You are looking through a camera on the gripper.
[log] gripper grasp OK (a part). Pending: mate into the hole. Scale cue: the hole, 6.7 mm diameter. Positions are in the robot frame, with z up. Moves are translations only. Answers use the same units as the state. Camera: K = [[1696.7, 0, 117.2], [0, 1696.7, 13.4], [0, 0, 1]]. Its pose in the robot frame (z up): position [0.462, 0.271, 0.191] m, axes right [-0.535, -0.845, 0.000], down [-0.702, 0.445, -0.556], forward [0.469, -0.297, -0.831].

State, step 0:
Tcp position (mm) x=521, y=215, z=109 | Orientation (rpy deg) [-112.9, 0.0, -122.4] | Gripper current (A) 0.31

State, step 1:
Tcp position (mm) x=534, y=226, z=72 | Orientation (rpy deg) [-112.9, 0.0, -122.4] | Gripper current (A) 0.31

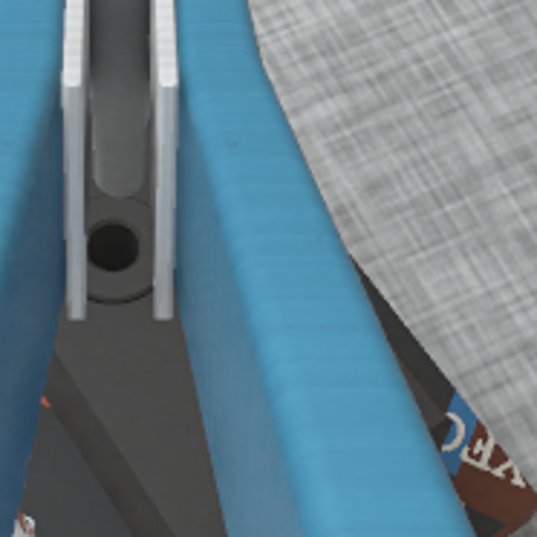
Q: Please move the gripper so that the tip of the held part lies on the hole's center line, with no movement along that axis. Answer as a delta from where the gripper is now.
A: x=13, y=-7, z=0
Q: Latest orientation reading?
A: [-112.9, 0.0, -122.4]
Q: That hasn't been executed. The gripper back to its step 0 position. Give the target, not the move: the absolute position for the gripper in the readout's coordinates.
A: x=521, y=215, z=109
